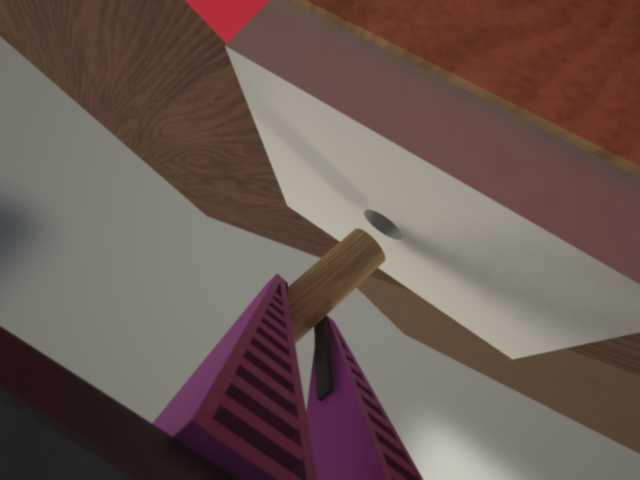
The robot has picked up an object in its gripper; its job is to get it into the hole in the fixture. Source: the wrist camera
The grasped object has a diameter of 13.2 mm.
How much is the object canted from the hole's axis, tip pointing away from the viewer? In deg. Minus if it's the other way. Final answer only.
+5.0

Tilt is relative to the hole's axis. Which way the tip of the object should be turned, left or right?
It should be turned to the left.
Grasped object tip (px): [369, 245]
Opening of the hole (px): [382, 224]
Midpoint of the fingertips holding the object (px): [301, 302]
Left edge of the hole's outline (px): [364, 211]
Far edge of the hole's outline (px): [378, 230]
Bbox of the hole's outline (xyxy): [364, 209, 402, 239]
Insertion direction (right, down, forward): [0.61, -0.77, 0.21]
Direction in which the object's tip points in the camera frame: [0.74, -0.62, 0.27]
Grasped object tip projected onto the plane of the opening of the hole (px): [384, 225]
